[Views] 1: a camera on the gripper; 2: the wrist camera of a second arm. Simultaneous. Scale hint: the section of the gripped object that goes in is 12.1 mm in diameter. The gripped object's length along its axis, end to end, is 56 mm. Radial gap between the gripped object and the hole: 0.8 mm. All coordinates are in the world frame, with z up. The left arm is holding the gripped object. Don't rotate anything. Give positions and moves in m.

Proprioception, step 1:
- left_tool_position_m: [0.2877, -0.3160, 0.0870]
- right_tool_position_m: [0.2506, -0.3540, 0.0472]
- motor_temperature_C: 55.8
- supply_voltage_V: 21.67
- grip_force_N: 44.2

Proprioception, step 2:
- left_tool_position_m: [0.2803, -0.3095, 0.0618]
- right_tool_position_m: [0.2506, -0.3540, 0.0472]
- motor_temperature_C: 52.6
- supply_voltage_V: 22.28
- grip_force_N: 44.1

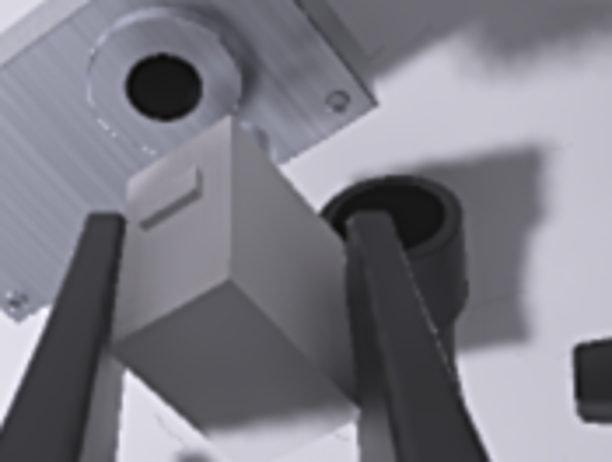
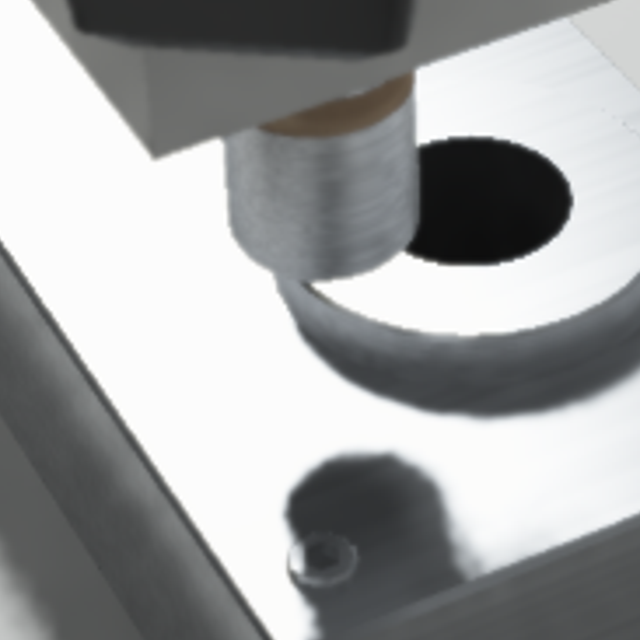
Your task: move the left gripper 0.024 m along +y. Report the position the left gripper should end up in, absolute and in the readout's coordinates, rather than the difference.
[0.2803, -0.2855, 0.0618]
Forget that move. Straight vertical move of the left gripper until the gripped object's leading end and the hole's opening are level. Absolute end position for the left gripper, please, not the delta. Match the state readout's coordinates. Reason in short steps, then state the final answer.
Now at [0.2803, -0.3095, 0.0618]
Move by [0.0000, 0.0000, -0.0083]
x: 0.2803 + 0.0000 = 0.2803
y: -0.3095 + 0.0000 = -0.3095
z: 0.0618 - 0.0083 = 0.0535
Answer: [0.2803, -0.3095, 0.0535]
